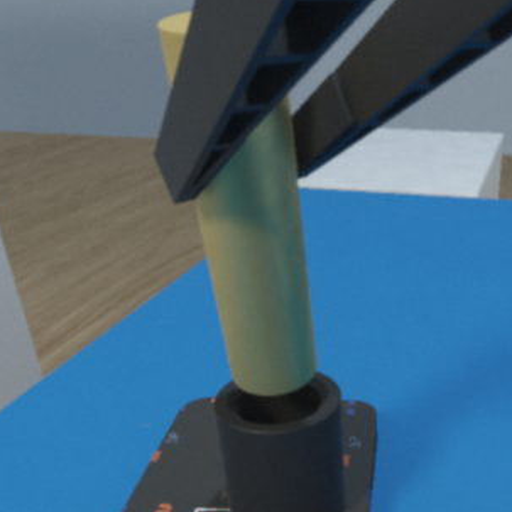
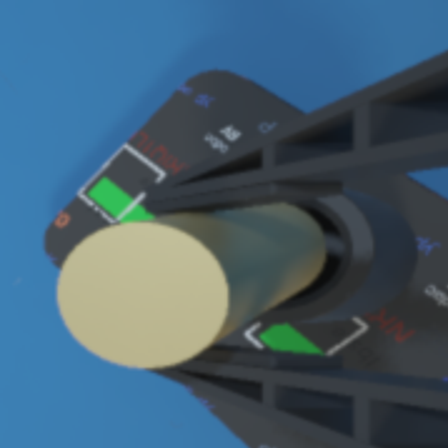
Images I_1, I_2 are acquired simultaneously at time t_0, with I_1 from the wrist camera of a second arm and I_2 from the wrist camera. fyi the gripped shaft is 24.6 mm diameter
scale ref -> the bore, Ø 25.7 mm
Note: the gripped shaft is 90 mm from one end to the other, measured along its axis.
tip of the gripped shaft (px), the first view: (274, 367)
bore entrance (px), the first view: (278, 396)
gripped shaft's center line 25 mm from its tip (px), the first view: (263, 293)
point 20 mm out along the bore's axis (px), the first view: (272, 335)
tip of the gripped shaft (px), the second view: (258, 250)
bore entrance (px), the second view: (272, 251)
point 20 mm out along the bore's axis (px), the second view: (243, 248)
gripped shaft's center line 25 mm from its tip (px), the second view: (232, 260)
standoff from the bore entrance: 9.7 mm
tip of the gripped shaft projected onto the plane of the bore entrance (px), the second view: (272, 251)
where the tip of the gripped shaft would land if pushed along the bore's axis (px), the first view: (277, 396)

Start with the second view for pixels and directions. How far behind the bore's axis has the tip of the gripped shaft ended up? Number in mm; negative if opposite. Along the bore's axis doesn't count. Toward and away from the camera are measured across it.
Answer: +0.1

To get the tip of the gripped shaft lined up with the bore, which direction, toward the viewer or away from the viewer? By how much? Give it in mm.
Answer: 0.1 mm toward

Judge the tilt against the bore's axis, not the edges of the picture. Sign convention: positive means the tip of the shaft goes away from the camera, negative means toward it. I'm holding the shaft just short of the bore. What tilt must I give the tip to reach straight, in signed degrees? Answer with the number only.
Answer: -6.9

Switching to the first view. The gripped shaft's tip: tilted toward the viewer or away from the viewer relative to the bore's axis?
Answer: away
